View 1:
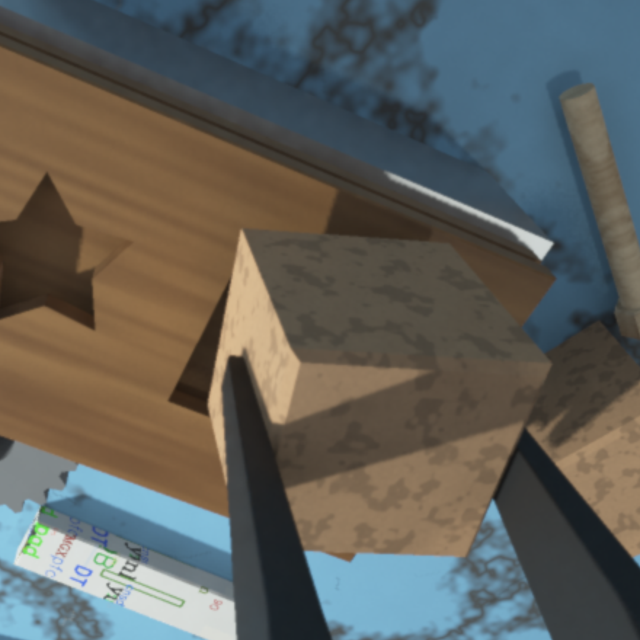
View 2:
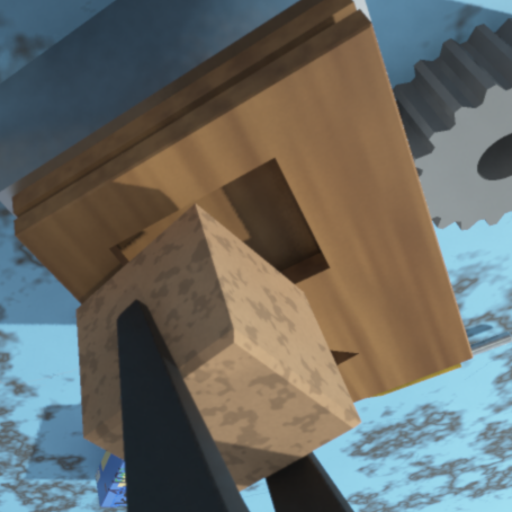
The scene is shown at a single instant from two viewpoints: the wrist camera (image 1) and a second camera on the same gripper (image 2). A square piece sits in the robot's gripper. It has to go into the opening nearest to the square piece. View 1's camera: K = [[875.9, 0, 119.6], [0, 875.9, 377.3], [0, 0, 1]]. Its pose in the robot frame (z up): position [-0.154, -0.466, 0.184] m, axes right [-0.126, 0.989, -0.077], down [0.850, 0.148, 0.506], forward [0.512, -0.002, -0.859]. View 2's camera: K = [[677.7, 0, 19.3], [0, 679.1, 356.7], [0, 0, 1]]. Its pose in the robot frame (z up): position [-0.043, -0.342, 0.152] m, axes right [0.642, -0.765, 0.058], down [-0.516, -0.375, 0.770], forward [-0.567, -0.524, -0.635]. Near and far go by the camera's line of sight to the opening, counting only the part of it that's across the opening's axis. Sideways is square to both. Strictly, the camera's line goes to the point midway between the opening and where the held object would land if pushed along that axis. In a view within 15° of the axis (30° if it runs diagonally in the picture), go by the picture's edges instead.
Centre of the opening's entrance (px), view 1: (296, 359)
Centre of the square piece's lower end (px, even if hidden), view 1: (320, 324)
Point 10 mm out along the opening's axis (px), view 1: (302, 389)
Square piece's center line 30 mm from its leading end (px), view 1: (375, 438)
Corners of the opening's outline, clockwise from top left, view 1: (250, 237), (437, 314), (336, 465), (167, 401)
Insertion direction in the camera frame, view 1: [0.08, -0.51, 0.86]
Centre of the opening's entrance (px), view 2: (222, 258)
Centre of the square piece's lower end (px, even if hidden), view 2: (187, 297)
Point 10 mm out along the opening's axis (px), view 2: (235, 294)
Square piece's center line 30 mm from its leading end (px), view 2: (214, 407)
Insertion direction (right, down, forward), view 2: [-0.06, -0.77, 0.64]
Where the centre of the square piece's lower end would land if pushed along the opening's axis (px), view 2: (182, 282)
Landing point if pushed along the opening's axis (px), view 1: (317, 312)

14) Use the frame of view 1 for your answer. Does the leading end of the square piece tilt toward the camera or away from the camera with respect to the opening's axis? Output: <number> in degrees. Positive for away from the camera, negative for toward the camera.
-5

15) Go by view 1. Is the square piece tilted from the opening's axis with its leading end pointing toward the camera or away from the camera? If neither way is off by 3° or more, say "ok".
Toward

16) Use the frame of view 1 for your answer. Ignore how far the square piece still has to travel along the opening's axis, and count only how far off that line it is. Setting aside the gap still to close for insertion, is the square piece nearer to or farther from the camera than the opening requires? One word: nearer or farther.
nearer

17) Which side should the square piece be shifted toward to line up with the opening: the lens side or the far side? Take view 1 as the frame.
the far side

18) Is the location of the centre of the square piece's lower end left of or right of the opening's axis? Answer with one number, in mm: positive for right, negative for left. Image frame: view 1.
5.0

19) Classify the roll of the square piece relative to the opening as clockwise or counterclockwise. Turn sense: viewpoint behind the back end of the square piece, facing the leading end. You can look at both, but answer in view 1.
Counterclockwise

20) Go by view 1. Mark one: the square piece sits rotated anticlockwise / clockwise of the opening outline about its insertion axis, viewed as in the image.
anticlockwise
